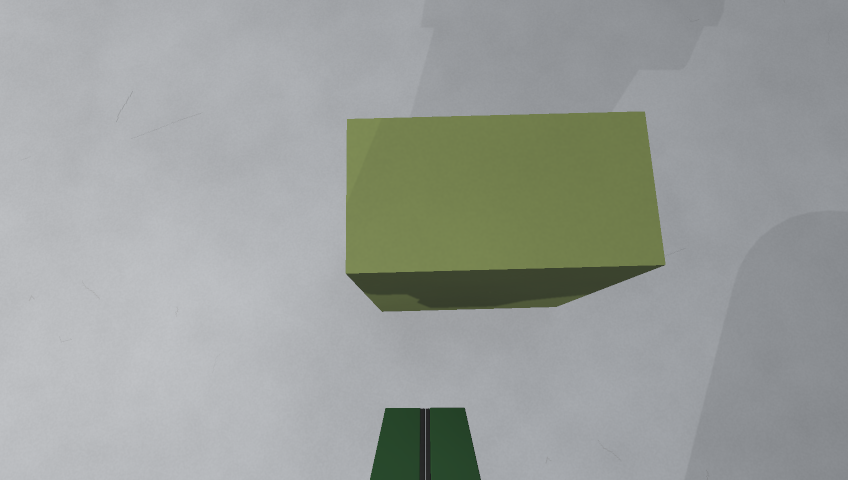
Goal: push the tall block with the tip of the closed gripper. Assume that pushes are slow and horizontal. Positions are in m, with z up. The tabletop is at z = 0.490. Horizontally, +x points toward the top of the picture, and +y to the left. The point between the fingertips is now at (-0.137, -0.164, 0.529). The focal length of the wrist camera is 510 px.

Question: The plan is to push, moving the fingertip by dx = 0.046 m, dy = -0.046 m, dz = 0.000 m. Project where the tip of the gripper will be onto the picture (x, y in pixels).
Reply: (586, 267)

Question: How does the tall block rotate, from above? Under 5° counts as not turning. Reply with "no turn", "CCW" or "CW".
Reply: CCW

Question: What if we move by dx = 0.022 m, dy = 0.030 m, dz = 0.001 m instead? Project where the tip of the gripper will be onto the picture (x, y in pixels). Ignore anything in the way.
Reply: (315, 354)

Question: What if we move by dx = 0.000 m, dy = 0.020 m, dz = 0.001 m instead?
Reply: (349, 437)

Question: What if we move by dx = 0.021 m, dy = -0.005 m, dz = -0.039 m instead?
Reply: (440, 357)

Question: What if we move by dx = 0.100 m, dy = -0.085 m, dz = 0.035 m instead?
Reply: (772, 27)
